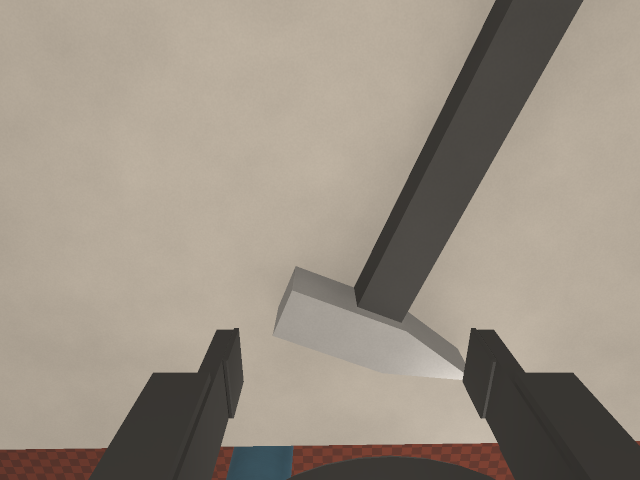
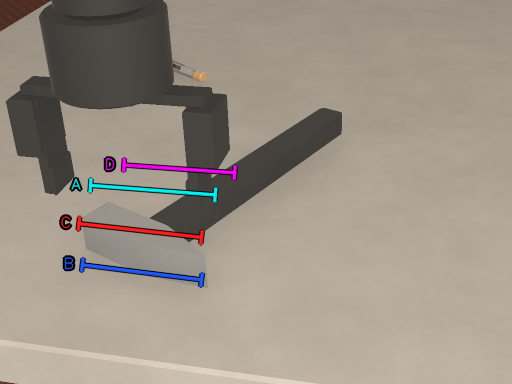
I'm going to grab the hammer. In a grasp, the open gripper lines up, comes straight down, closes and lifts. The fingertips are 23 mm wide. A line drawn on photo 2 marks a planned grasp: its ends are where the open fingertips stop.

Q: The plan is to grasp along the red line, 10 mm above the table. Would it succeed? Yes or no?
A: Yes
